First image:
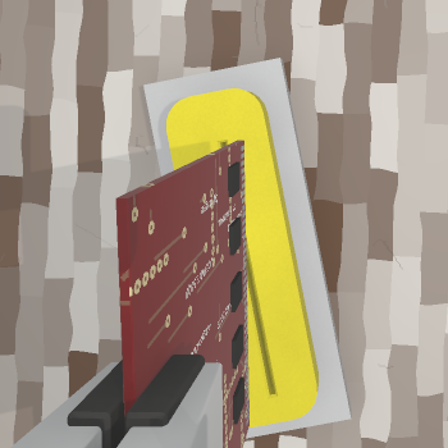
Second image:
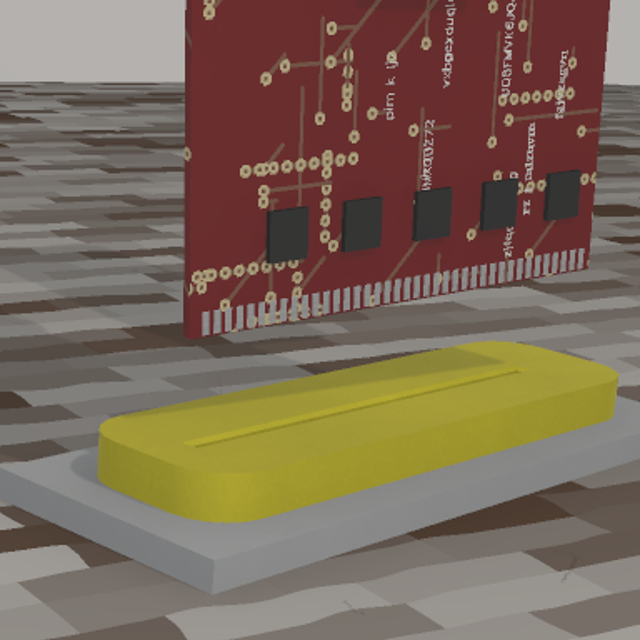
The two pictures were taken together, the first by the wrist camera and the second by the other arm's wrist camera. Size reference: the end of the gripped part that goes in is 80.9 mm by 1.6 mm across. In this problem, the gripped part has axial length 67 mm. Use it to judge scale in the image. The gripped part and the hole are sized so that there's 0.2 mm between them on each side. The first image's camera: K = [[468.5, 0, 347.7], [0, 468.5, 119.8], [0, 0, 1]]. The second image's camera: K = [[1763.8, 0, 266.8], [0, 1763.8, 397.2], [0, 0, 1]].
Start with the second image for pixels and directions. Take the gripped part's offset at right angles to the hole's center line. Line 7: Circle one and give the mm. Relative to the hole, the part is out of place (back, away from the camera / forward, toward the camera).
Forward, toward the camera, 1.8 mm
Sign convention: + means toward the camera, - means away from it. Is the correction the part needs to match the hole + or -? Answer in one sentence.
The correction is -.
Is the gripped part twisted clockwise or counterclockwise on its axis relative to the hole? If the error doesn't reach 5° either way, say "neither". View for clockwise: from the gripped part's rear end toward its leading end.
clockwise
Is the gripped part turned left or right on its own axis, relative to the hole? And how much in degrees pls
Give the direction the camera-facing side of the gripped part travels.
11° left
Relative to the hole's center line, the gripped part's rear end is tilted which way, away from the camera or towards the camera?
towards
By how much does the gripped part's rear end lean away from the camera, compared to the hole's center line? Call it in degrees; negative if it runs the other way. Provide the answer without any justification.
-3
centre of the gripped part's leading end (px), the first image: [244, 284]
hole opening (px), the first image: [247, 268]
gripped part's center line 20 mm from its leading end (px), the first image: [225, 320]
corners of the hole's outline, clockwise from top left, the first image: [220, 147], [226, 146], [274, 390], [268, 391]
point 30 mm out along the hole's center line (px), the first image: [219, 306]
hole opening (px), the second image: [373, 402]
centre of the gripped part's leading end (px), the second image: [401, 301]
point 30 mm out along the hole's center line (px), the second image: [389, 221]
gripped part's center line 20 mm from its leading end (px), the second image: [407, 177]
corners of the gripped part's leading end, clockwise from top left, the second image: [193, 336], [573, 268], [580, 270], [199, 338]
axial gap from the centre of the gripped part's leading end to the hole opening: 0.0176 m
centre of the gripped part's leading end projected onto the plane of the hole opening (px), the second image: [391, 407]
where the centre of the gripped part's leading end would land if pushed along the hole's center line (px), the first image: [257, 265]
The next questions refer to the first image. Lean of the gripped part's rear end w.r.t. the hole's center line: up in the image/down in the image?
down
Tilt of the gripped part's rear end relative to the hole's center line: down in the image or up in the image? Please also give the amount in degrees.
4° down
